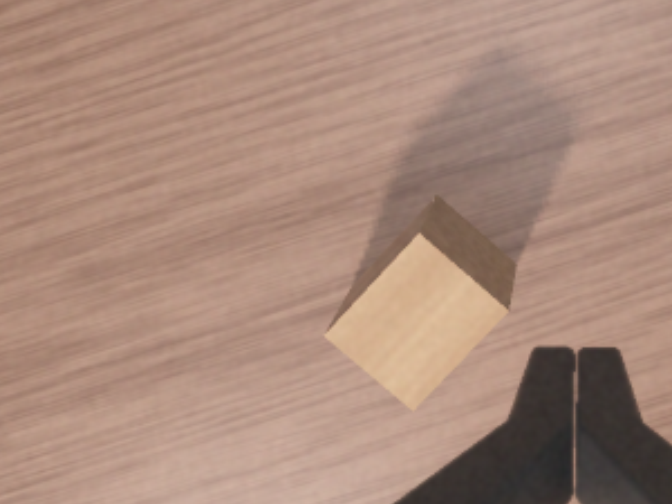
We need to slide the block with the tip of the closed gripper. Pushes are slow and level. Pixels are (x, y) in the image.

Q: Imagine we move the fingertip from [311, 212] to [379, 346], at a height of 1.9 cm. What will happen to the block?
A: It slides, and turns counterclockwise by about 45° (seen from above).
